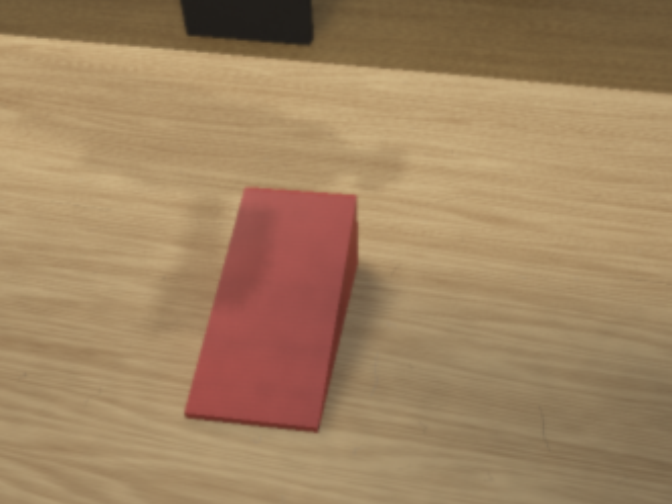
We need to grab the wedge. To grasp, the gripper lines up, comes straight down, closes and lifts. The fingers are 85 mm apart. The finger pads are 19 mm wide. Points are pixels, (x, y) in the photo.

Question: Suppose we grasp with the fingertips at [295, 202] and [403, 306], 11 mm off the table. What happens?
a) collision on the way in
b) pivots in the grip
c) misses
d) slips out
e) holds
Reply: d
